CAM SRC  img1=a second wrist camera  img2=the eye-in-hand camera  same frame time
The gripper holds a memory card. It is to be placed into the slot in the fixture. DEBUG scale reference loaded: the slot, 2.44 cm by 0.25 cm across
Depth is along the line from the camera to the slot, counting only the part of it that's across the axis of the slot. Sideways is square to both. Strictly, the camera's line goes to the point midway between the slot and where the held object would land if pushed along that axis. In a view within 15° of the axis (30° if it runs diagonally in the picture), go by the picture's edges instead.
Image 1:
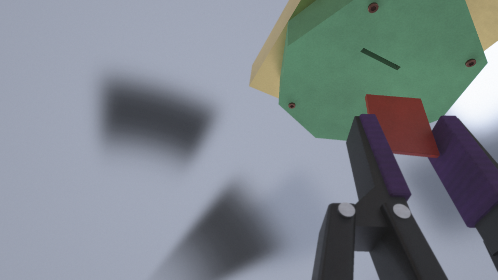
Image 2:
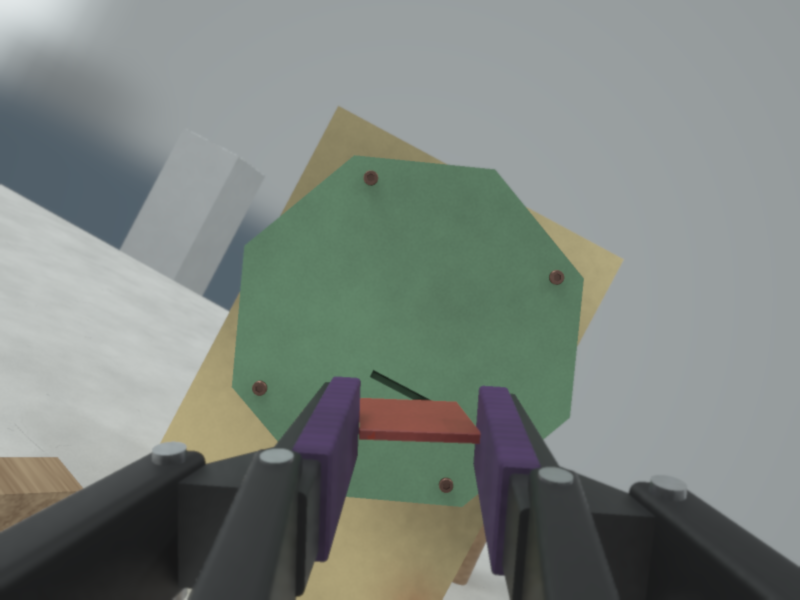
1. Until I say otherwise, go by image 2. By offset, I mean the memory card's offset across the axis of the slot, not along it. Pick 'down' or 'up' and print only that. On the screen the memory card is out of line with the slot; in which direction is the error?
up
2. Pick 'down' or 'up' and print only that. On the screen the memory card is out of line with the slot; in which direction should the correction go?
down
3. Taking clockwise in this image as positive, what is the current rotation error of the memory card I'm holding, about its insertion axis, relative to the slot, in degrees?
-25°
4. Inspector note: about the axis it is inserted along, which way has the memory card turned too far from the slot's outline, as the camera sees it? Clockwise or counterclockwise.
counterclockwise
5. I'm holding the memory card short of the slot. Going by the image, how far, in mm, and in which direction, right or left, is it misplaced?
0.8 mm, left
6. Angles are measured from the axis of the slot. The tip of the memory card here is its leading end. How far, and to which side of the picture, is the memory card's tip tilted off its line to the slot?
2° to the left
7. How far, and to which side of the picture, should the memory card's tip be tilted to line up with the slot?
2° to the right
